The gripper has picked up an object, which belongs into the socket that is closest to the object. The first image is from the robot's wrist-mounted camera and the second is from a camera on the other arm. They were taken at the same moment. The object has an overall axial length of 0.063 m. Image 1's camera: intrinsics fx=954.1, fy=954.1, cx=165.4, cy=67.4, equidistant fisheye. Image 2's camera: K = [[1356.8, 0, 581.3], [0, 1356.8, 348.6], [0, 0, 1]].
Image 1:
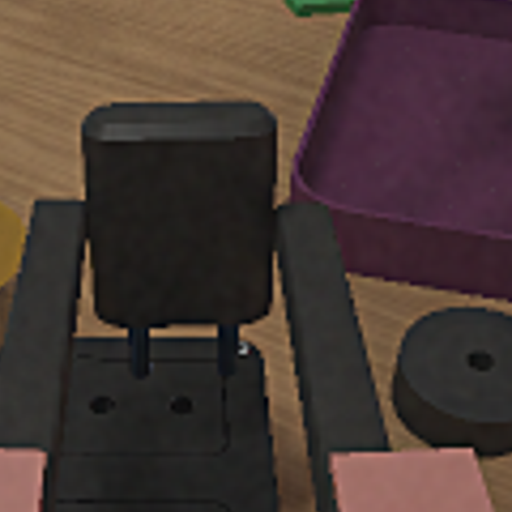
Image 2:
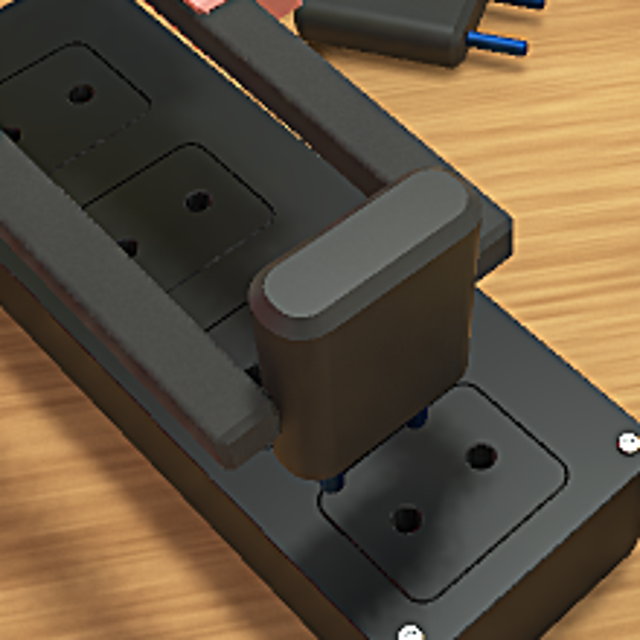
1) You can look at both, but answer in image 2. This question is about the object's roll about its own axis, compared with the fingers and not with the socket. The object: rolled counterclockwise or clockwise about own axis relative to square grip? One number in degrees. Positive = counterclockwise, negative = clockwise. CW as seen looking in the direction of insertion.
0

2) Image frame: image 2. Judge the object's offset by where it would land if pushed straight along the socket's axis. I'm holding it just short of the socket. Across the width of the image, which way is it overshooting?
To the left.

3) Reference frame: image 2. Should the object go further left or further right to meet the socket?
right

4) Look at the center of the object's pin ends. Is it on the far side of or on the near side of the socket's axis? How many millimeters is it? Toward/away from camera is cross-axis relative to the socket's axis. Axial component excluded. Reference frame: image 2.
near side, 0.1 mm

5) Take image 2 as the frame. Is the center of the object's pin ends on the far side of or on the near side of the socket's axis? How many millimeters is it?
near side, 0.1 mm

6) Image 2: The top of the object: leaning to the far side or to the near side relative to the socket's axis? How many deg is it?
near side, 4 deg

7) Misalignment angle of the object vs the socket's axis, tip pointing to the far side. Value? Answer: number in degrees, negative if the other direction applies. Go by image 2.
4

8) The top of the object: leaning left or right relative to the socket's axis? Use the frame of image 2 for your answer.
right

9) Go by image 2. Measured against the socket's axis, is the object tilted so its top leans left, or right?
right
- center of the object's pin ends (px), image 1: (184, 373)
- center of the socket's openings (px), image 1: (141, 405)
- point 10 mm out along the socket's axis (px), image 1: (141, 376)
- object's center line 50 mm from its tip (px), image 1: (180, 173)
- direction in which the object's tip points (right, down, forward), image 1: [0.03, 0.93, 0.37]
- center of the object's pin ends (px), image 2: (374, 451)
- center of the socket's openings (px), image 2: (444, 487)
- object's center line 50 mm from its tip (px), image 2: (370, 293)
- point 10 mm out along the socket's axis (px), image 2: (441, 460)
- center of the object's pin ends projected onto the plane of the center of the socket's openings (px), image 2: (383, 498)
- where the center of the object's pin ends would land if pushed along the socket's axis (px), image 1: (182, 425)

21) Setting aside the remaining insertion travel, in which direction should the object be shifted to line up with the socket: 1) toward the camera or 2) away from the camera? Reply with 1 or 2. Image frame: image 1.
2

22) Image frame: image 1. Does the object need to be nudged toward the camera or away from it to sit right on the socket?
Away from it
